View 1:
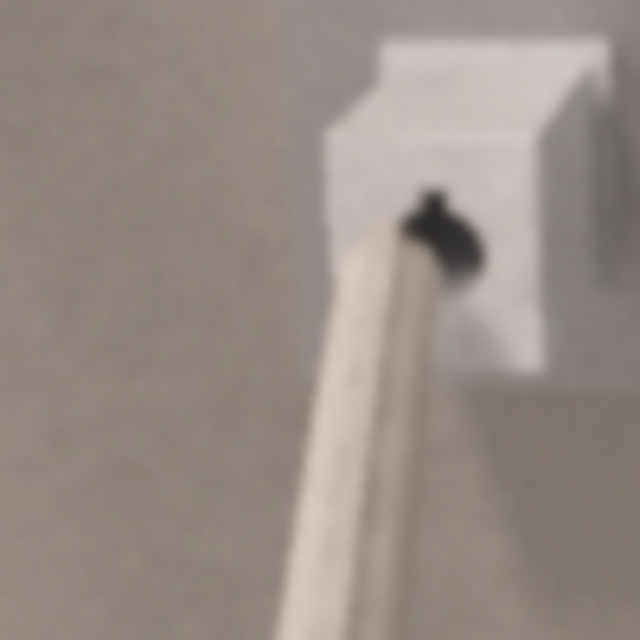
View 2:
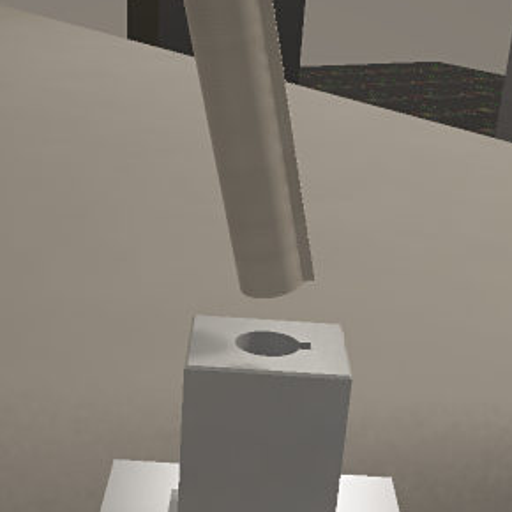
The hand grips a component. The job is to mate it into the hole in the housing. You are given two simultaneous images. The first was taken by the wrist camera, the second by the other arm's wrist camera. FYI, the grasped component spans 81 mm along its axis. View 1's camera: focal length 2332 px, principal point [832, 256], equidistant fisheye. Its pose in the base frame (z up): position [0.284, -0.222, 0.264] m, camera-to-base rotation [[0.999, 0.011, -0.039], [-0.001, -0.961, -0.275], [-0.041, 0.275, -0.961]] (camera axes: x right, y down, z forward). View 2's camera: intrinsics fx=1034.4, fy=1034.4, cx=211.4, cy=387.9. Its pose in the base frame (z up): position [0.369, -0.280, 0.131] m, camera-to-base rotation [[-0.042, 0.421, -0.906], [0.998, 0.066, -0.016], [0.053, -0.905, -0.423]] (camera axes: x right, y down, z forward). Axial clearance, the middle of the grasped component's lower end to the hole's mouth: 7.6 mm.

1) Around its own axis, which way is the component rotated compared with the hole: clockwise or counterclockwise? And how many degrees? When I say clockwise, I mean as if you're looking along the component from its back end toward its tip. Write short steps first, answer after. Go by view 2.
Across its tip, its midline runs from [234, 288] to [309, 277]
Matched to the hole, that would run from [234, 288] to [309, 277]
So it's rolled about 0°
Final answer: 0°

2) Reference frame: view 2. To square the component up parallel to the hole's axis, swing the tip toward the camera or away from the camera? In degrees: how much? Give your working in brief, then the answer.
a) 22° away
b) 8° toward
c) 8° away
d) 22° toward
If it were straight, the component would be seen about 71° from end-on
It's seen about 63° from end-on
Its back end leans 71 - 63 = 8° toward the camera, so its tip points away from the camera
Final answer: b

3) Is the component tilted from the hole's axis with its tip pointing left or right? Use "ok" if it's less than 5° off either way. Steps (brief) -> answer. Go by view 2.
Tip at [271, 282]
30 mm back along its center line: [230, 51]
If it were straight, that would be at [291, 40]
The difference has a component of 58.8 px left
At about 8.62 px/mm, that's 58.8 / 8.62 = 6.8 mm
Its back end leans asin(6.8 / 30) = 13° that way, so its tip points right
Final answer: right

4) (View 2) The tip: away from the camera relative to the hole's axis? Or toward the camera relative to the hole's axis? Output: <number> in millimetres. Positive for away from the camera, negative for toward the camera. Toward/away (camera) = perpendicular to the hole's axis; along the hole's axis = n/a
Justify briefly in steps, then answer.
View 2: tip at [271, 282], hole at [267, 343]
View 1: tip at [391, 281], hole at [435, 255]
Let g be the gap along the axis, d the offset away from view 2's camera, and s the offset to the right in view 2
s ≈ -0.1 mm
In view 2 it looks 7.9 mm out along the axis: 0.93 g + 0.38 d = 7.9
In view 1 it looks -1.7 mm across the axis (right is positive): -0.82 d - 0.58 s = -1.7
Solving: g = 7.6 mm, d = 2.1 mm
Final answer: 2.1
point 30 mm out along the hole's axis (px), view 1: [352, 370]
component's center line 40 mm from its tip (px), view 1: [351, 582]
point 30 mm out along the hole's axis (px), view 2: [286, 110]
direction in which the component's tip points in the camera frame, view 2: [0.19, 0.83, 0.52]
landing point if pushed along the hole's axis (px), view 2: [267, 337]
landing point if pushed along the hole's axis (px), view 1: [411, 255]

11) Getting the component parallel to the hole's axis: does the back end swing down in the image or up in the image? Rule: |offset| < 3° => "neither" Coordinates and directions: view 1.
up

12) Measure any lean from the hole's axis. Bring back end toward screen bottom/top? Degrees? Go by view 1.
Toward screen top, 13°
